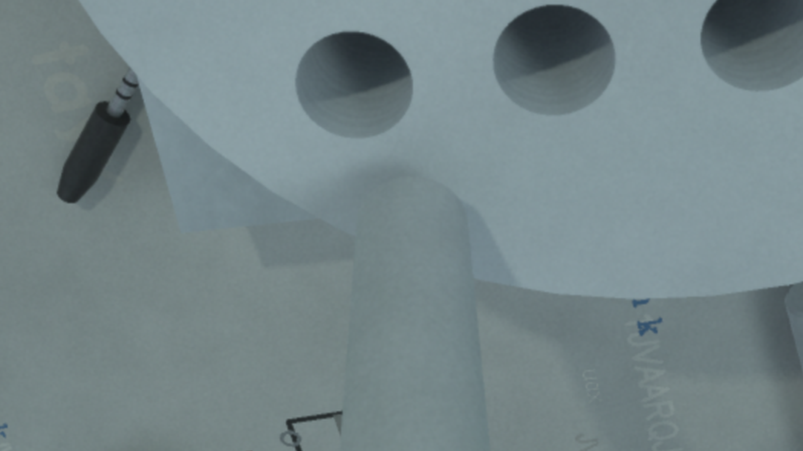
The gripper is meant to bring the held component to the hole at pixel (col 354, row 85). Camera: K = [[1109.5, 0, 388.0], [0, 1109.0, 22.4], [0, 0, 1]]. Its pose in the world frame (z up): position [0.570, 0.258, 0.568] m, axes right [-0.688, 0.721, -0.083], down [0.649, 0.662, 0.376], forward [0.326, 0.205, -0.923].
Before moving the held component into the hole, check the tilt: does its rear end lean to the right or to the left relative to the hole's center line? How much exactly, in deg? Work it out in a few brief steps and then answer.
Leading end at [412, 220]
30 mm back along its center line: [414, 376]
If it were straight, that would be at [393, 377]
The difference has a component of 19.7 px to the right
At about 9.65 px/mm, that's 19.7 / 9.65 = 2.0 mm
Its rear end leans asin(2.0 / 30) = 4° that way, so its leading end points to the left
=> 4° right

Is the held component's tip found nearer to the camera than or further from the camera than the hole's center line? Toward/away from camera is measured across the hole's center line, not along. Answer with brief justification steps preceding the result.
Leading end at [412, 220], hole at [354, 85]
Gap along the axis ≈ 6.5 mm
Pushed straight in, it lands at [415, 194]
Its miss has a component of 96.1 px further from the camera
Scale that way ≈ 6.69 px/mm
Offset = 96.1 / 6.69 = 14.4 mm
=> further

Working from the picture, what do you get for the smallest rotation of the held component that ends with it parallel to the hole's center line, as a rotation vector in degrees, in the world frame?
[3, 3, 0]

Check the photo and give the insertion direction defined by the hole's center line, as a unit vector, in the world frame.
[0.00, 0.00, -1.00]

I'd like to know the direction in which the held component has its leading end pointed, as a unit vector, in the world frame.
[0.05, -0.05, -1.00]

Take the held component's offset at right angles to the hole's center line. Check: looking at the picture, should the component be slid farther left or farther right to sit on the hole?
Farther left

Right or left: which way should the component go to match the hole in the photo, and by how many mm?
Left, 10.5 mm

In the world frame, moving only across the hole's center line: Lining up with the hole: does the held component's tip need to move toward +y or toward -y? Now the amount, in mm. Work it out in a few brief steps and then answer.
Move to the right ≈ -10.5 mm, along [-0.57, 0.82, 0.00]
Move further from the camera ≈ -14.4 mm, along [0.82, 0.57, 0.00]
y: -10.5 × 0.82 + -14.4 × 0.57 = -16.8 mm
=> 16.8 mm -y

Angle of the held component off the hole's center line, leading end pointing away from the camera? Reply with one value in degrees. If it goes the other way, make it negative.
1
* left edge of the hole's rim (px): [295, 75]
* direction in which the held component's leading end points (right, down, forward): [0.01, -0.37, 0.93]
